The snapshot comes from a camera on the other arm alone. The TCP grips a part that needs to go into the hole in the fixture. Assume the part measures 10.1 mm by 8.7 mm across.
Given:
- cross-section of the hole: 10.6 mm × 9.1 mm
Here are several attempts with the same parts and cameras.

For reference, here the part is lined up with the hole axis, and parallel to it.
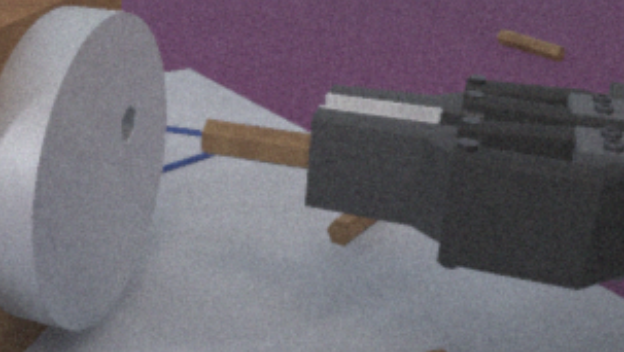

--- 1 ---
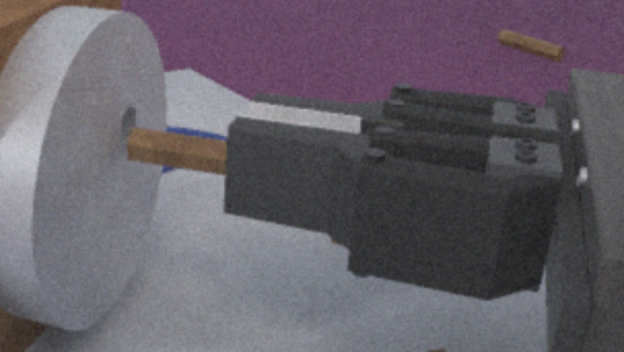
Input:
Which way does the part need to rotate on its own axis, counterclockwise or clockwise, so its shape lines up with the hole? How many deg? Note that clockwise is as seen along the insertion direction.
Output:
12 degrees clockwise
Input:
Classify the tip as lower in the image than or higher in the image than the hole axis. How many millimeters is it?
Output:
5 mm lower
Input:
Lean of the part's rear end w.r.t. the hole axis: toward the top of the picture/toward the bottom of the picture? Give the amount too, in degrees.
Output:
1 degree up
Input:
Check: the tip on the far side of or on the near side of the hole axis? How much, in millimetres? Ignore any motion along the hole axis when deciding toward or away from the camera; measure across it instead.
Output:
0 mm
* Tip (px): (133, 143)
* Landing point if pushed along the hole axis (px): (125, 142)

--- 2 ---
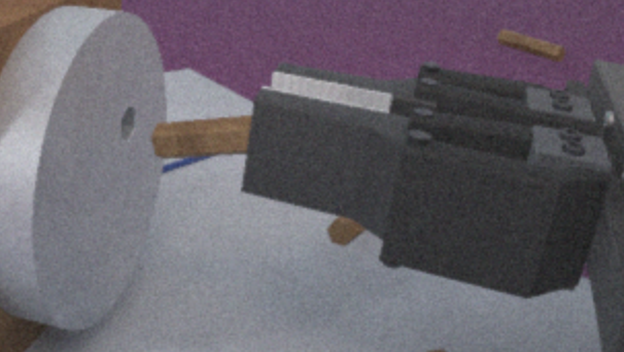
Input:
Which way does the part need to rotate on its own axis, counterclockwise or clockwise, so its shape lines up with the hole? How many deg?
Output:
0 degrees
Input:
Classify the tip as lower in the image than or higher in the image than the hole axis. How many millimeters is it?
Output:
3 mm lower
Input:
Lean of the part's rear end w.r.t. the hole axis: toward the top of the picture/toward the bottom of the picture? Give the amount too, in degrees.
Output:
11 degrees up
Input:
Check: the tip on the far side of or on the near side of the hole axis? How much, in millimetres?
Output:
7 mm to the near side
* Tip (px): (161, 141)
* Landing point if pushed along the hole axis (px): (118, 134)

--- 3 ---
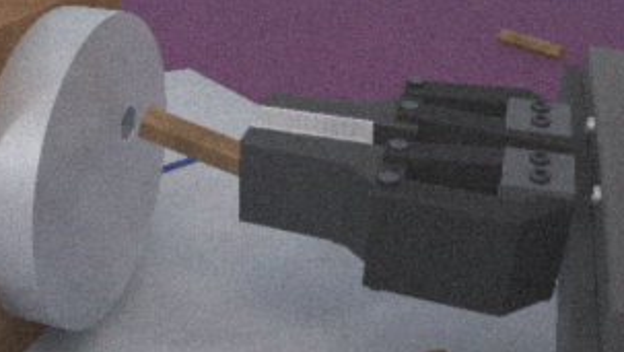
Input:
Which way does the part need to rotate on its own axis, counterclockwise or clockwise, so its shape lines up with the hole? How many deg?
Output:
9 degrees clockwise
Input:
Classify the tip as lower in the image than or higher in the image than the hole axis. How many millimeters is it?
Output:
1 mm higher
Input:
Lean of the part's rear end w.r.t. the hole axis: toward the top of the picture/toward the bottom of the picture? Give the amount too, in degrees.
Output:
12 degrees down
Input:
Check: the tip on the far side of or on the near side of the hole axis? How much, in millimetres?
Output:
5 mm to the near side
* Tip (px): (145, 121)
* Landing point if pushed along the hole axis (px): (123, 118)

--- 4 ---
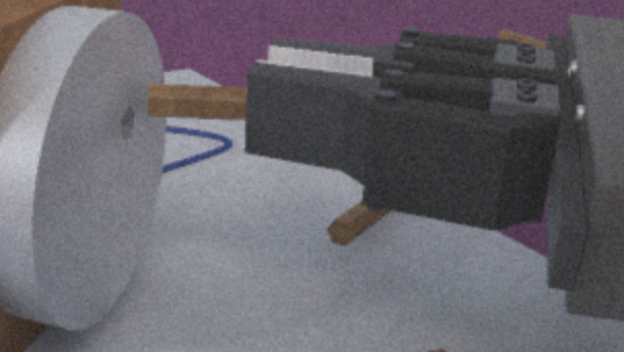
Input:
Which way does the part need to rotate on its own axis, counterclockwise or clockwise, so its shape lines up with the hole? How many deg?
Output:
3 degrees clockwise
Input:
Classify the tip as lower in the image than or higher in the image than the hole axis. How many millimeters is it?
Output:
7 mm higher
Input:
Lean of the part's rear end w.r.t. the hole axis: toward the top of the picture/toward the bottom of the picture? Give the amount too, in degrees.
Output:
6 degrees up
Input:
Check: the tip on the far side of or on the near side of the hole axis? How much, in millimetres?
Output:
6 mm to the far side
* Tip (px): (149, 99)
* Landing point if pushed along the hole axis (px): (140, 98)

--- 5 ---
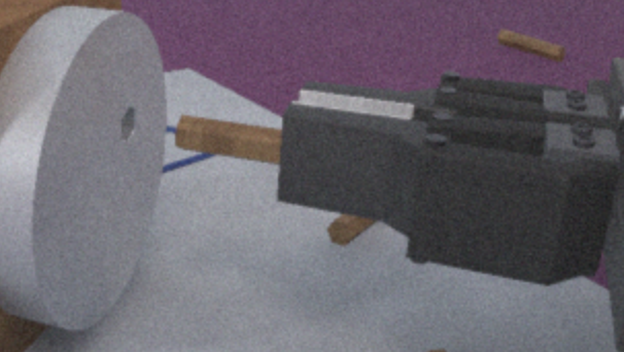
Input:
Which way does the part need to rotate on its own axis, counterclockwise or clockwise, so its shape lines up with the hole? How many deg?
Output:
0 degrees
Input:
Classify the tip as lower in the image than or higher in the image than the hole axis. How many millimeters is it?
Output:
0 mm
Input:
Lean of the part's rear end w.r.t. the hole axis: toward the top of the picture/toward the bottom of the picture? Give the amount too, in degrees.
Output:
0 degrees
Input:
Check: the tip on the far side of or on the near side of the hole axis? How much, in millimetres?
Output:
0 mm
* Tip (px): (181, 131)
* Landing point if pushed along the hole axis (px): (128, 123)

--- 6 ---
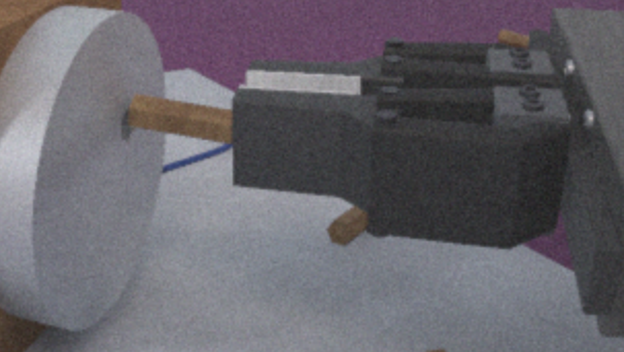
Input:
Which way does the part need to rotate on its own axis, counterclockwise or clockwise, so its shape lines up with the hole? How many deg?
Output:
4 degrees clockwise
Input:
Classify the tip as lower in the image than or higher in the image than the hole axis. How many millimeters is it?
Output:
4 mm higher
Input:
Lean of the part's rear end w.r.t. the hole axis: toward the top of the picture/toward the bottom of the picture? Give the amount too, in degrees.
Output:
1 degree down
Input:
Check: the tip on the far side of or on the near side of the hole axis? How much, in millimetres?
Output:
1 mm to the near side
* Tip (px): (135, 110)
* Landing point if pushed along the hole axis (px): (129, 109)

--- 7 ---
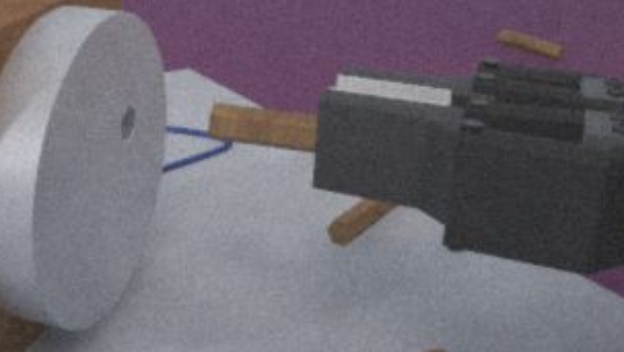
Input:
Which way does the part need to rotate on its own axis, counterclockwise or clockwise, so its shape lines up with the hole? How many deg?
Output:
6 degrees counterclockwise
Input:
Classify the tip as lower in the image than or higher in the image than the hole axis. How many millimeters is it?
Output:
4 mm higher
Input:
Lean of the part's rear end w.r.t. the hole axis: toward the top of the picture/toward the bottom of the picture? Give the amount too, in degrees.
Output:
1 degree up
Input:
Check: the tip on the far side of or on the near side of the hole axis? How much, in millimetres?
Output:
2 mm to the near side
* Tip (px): (213, 120)
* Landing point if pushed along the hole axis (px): (128, 107)
